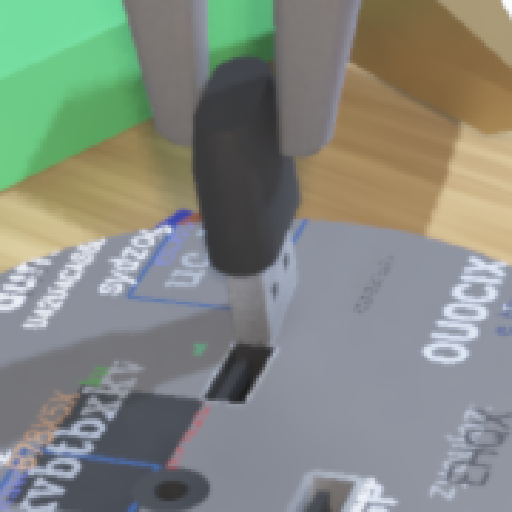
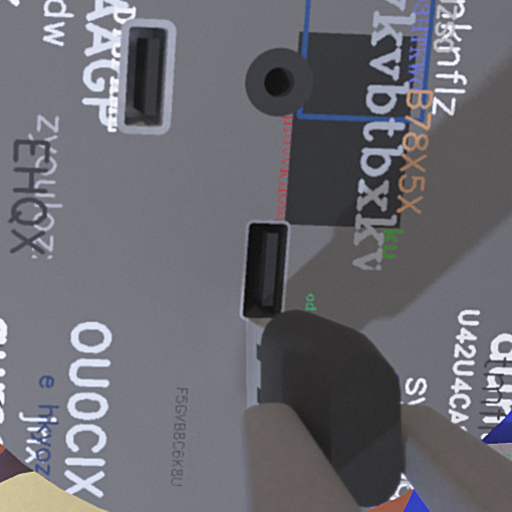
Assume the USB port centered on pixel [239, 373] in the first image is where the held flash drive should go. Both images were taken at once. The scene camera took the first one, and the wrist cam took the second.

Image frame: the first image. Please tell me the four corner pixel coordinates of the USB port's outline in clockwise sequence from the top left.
(235, 342), (276, 347), (243, 405), (201, 400)

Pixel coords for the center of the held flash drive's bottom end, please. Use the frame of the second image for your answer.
(263, 365)

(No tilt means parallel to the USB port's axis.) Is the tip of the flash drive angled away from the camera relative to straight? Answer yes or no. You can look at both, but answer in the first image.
yes

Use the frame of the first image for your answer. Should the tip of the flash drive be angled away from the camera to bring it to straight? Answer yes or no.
no

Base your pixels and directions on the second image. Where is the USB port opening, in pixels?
(265, 271)

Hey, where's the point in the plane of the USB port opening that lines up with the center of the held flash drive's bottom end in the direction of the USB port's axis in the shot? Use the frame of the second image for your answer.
(260, 361)

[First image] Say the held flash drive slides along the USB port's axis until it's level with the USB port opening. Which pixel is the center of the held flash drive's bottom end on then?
(268, 319)

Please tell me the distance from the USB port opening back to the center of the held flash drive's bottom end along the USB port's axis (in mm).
1

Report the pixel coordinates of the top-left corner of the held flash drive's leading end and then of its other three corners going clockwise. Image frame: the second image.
(245, 318), (279, 318), (280, 412), (246, 412)

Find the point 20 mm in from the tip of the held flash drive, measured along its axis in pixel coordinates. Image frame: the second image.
(320, 401)

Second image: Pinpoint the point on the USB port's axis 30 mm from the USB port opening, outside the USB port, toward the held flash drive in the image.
(351, 352)

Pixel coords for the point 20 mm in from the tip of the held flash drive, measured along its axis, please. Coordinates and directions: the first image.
(246, 177)

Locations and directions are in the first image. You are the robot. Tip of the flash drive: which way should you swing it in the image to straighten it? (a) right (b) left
b

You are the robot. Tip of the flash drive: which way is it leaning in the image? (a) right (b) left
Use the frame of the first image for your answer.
a

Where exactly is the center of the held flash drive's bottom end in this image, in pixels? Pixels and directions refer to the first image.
(267, 310)

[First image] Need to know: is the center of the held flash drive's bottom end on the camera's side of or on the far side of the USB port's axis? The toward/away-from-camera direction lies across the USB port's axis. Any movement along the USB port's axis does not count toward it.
far side
